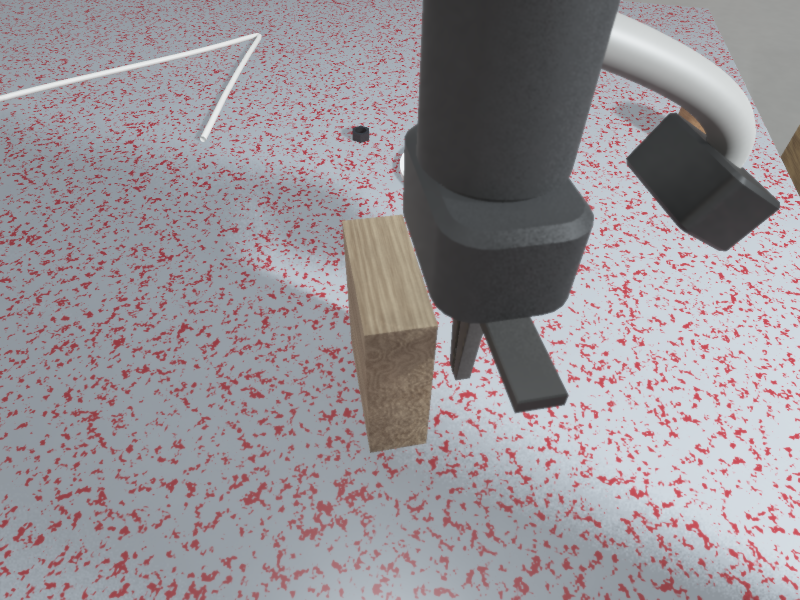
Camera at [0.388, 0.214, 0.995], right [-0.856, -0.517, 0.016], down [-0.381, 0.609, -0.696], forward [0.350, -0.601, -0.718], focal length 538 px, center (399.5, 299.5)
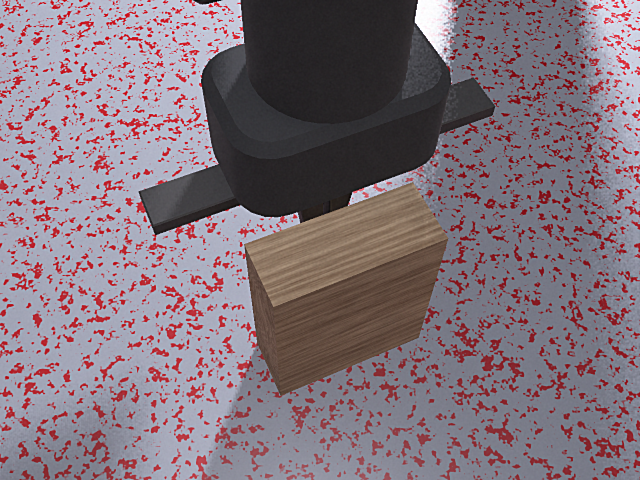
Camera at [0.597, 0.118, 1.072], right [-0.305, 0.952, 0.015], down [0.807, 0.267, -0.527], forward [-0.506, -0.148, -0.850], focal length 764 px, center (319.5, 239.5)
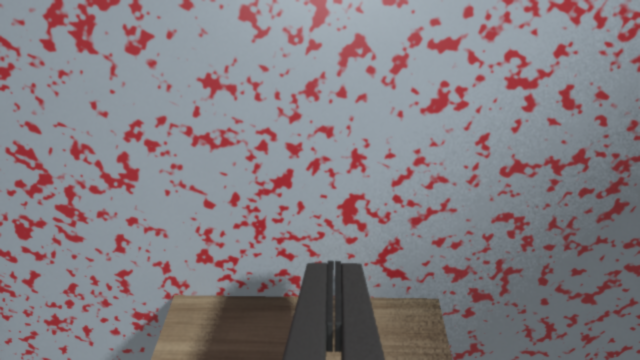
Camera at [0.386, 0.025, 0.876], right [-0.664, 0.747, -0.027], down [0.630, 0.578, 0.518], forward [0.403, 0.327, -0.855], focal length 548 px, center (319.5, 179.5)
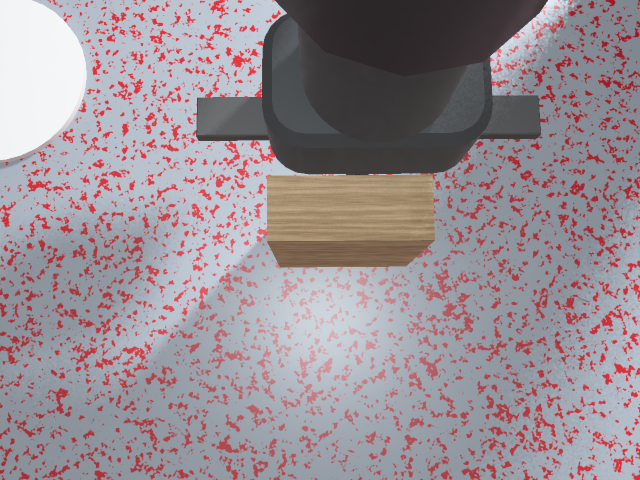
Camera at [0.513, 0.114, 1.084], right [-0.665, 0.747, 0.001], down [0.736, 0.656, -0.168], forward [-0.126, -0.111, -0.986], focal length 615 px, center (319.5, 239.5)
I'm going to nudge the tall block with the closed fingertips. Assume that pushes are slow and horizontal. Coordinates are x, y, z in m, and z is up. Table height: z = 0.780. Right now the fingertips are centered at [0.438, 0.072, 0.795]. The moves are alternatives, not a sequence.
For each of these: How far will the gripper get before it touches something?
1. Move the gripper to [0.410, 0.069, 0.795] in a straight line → All the way
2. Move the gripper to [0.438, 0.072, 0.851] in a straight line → All the way
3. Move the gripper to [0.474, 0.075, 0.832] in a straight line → About 0.029 m
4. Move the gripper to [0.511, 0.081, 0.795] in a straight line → About 0.021 m
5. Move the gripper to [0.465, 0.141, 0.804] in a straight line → About 0.019 m
